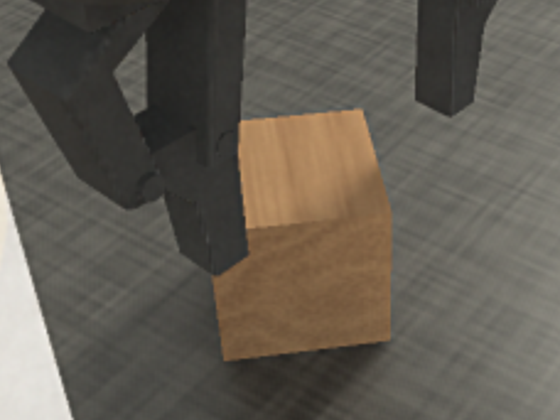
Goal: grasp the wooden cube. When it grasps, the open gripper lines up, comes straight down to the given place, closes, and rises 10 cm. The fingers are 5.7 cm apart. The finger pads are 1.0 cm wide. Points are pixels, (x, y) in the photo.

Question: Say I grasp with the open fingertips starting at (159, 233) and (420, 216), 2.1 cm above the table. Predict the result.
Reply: It's held firmly, and lifts cleanly.
